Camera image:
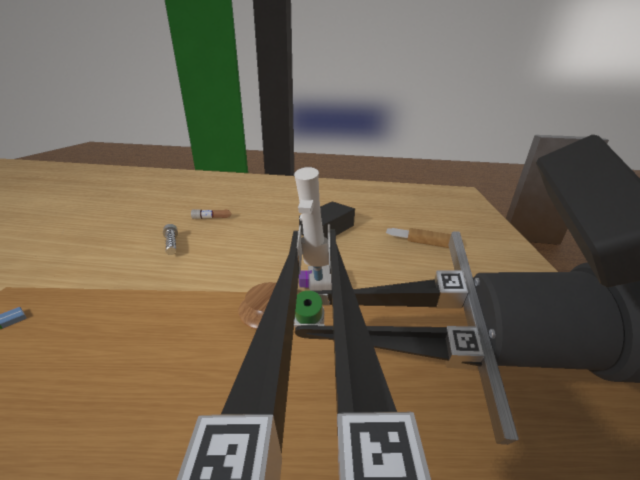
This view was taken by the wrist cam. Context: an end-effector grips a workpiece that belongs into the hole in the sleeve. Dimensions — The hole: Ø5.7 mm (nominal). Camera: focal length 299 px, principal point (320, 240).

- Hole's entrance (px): (307, 302)
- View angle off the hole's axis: 28.4°
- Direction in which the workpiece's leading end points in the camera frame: [0.07, 0.74, 0.67]
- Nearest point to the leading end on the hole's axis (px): (305, 274)
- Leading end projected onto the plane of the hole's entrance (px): (319, 305)
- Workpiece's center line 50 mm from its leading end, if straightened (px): (317, 214)
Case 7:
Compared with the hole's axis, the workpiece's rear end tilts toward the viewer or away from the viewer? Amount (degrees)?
Away, 7.7°
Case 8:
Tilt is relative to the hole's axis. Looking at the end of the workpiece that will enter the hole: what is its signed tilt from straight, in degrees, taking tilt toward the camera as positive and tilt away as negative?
7.7°
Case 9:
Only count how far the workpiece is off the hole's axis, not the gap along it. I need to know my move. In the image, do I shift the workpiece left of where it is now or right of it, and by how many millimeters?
Left of it, 7.3 mm
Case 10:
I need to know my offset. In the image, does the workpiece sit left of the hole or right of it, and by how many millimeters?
Right of it, 7.3 mm
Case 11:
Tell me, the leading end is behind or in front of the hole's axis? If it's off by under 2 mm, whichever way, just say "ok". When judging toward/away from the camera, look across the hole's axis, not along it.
In front
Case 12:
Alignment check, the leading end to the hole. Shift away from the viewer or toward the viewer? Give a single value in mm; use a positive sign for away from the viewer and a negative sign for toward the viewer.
+2.6
